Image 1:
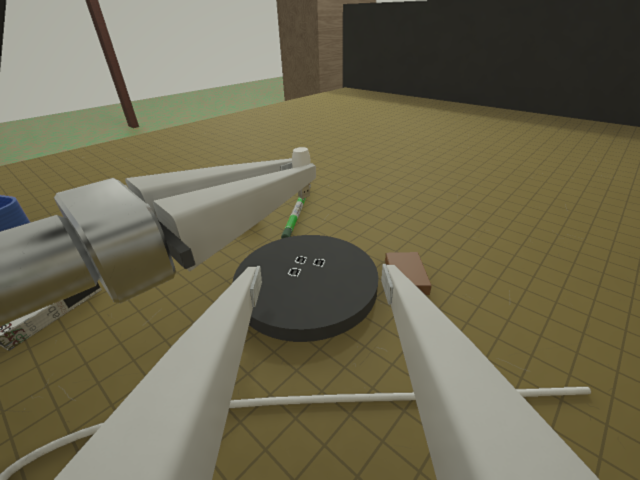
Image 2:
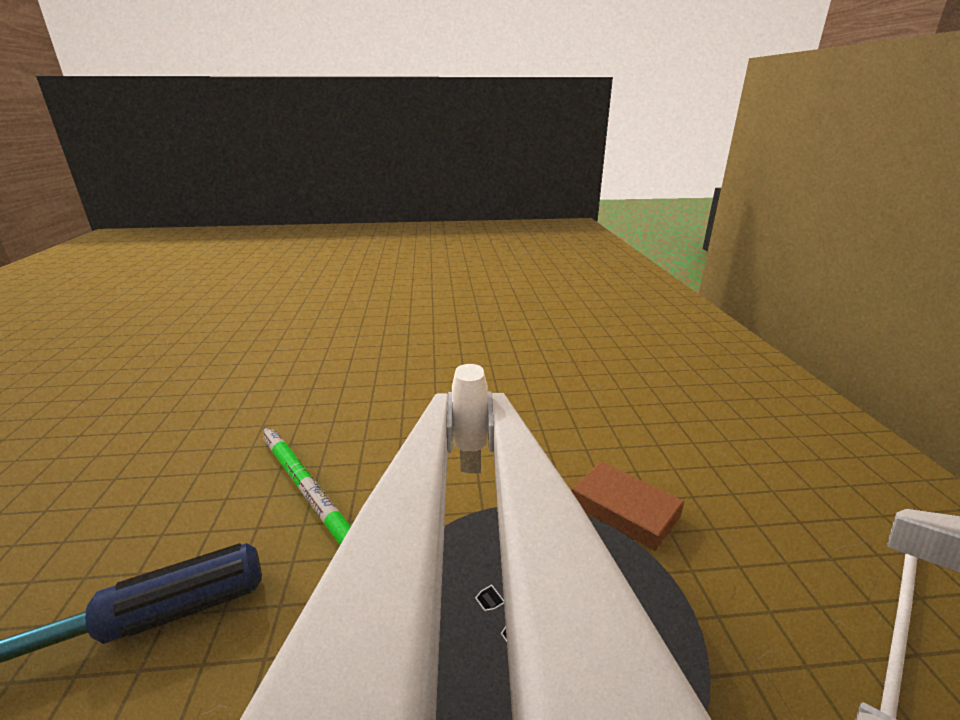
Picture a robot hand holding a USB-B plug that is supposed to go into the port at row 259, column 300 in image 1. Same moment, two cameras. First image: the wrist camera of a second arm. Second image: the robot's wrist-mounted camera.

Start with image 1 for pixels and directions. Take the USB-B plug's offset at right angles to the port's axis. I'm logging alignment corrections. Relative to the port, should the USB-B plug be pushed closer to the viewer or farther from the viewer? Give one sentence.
It should be pushed closer to the viewer.

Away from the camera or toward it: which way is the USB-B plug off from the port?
away

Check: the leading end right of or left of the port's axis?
Right

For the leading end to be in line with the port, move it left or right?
Left

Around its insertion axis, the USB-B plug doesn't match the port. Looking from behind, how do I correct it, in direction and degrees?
Counter-clockwise by 31.4°

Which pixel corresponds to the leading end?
(303, 196)

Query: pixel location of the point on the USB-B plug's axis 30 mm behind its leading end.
(301, 161)

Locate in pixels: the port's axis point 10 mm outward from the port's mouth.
(300, 250)

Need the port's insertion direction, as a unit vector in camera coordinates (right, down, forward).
[0.02, 0.83, 0.56]

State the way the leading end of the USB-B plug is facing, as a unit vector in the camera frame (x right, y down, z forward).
[0.02, 0.83, 0.56]

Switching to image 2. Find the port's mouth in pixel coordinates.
(489, 598)

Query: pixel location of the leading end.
(470, 466)

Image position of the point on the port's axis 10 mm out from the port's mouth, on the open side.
(489, 581)

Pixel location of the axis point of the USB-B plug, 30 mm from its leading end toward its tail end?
(469, 395)

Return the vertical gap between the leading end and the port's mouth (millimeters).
54.9 mm

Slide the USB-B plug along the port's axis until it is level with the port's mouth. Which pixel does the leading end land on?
(472, 571)

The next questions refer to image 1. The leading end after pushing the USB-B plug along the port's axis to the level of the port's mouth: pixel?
(306, 250)
